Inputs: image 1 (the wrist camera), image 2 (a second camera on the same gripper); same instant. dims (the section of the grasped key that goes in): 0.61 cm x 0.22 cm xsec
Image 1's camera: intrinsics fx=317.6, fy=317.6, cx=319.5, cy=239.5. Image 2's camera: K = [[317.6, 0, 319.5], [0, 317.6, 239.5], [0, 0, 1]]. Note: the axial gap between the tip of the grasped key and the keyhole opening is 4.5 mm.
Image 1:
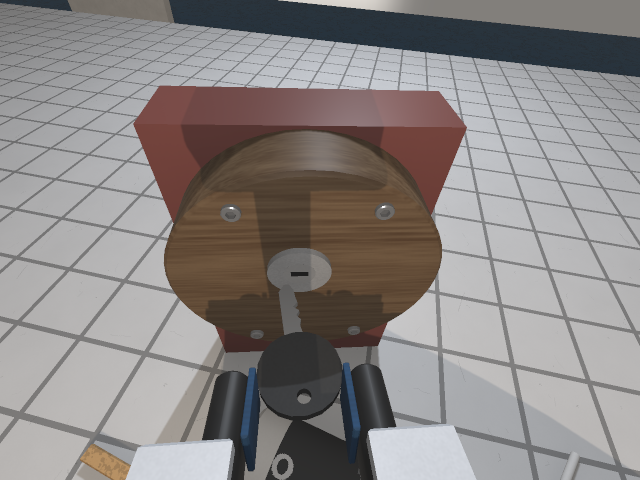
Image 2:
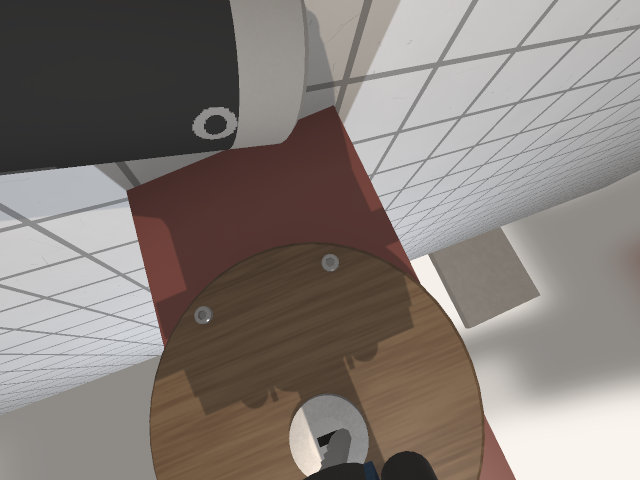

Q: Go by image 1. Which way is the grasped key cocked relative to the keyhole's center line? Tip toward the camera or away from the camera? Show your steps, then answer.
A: Tip at (286, 286)
30 mm back along its center line: (298, 363)
If it were straight, that would be at (285, 368)
The difference has a component of 3.1 px toward the camera
At about 1.3 px/mm, that's 3.1 / 1.3 = 2.4 mm
Its back end leans asin(2.4 / 30) = 5° that way, so its tip points away from the camera
Final answer: away
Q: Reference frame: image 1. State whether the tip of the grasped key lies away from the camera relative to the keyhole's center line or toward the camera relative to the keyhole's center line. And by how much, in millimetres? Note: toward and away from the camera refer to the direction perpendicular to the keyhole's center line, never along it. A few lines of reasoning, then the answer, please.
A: Image 1: tip at (286, 286), keyhole at (299, 274)
Image 2: tip at (341, 432), keyhole at (328, 438)
Let g be the gap along the axis, d the offset away from image 1's camera, and s the offset to the right in image 1
s ≈ -5.0 mm
In image 1 it looks 4.4 mm out along the axis: 0.8 g + 0.6 d + 0.02 s = 4.4
In image 2 it looks -2.3 mm out along the axis: 0.31 g - 0.78 d + 0.54 s = -2.3
Solving: g = 4.6 mm, d = 1.3 mm
Final answer: away, 1.3 mm
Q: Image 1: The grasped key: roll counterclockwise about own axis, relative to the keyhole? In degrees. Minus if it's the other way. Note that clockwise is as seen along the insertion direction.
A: 0
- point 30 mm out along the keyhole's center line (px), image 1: (301, 351)
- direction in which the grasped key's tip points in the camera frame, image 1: [-0.20, -0.67, 0.72]
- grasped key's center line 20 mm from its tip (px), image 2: (330, 473)
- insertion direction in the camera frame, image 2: [0.10, 0.24, 0.96]
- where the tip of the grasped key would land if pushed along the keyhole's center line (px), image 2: (342, 427)
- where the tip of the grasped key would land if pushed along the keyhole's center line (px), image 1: (286, 276)
